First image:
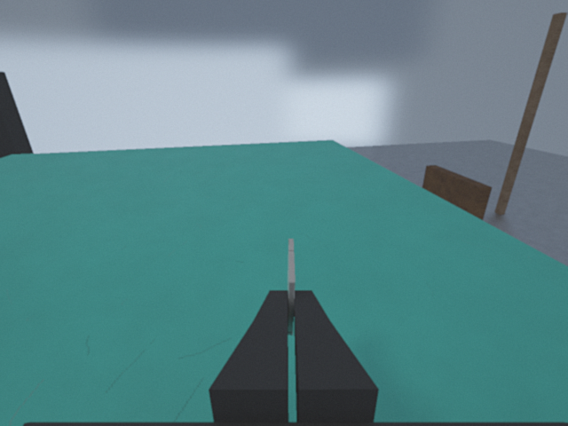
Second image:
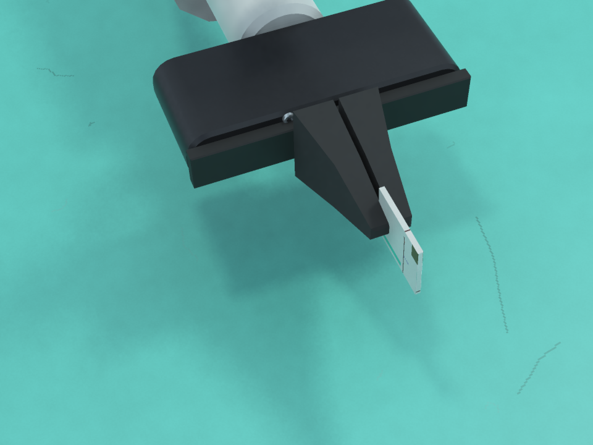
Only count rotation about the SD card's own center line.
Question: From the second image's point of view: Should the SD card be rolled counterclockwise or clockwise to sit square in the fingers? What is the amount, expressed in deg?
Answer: clockwise, 1.9°

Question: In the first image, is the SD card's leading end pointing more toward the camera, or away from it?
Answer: away

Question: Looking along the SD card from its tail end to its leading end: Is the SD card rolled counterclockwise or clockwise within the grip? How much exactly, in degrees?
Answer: clockwise, 1.9°

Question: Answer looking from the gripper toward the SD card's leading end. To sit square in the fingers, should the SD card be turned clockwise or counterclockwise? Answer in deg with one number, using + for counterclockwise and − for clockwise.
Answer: 1.9
